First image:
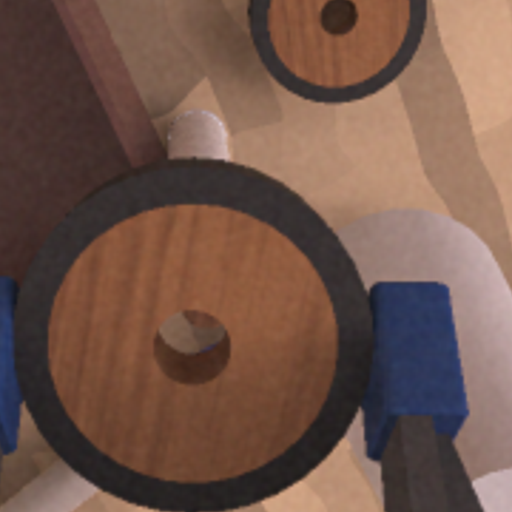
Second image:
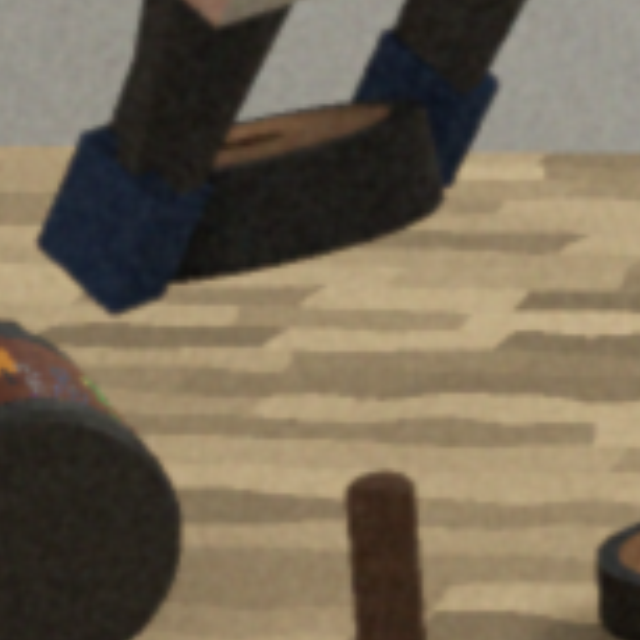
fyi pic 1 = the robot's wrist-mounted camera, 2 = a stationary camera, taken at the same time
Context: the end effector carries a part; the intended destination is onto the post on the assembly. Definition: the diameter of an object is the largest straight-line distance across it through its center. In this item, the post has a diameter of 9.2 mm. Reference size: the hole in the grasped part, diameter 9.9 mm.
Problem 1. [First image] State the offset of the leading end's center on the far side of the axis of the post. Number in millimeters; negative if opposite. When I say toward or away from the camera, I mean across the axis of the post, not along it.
-12.8
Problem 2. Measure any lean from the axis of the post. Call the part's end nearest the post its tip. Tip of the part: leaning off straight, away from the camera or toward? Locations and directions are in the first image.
Away
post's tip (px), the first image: [207, 307]
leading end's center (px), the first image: [192, 320]
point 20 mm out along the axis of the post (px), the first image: [210, 361]
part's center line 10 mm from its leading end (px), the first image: [192, 340]
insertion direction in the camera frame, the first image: [0.01, -0.40, 0.92]
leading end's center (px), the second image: [273, 241]
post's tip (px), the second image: [379, 480]
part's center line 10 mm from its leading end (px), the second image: [256, 166]
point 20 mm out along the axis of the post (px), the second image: [368, 333]
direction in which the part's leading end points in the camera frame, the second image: [0.19, 0.97, 0.16]
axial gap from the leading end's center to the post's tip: 31.5 mm
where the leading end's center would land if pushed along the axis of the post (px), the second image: [290, 472]
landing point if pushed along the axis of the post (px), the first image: [190, 240]
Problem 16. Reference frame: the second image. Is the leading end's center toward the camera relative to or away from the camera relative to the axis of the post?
away
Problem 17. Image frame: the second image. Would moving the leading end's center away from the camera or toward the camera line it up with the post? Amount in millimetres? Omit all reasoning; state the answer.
toward, 6.3 mm
